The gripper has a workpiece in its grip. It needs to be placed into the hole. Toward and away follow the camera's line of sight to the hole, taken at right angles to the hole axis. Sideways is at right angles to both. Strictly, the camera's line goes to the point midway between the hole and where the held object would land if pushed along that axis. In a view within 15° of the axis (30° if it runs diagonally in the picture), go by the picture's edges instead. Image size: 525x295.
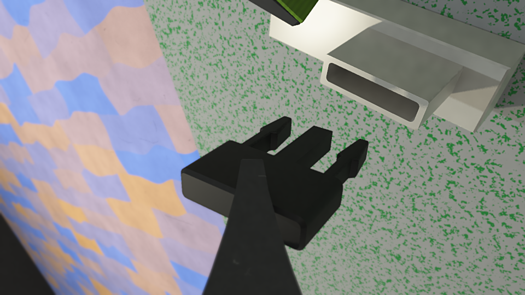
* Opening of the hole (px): (369, 91)
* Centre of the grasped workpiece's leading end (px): (322, 137)
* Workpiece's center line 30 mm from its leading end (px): (272, 178)
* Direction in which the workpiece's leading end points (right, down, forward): [0.57, -0.39, 0.72]
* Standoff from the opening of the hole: 23.2 mm
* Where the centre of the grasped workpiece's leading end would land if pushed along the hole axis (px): (359, 106)
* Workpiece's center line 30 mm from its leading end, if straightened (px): (262, 187)
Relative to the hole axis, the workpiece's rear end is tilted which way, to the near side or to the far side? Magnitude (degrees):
Near side, 11.7°
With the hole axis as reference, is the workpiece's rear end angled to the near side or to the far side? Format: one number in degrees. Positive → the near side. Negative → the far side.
11.7
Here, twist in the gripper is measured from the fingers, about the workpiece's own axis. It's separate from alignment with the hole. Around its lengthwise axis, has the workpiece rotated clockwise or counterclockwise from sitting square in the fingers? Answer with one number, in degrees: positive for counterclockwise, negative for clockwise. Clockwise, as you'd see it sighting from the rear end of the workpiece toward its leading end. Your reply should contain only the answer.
5.5
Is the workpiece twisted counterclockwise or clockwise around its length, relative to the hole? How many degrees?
Counterclockwise, 10.3°
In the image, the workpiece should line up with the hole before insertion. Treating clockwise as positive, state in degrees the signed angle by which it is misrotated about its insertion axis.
-10.3°
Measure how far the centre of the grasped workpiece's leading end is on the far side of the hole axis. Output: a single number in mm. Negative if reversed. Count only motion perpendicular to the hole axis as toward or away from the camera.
7.4
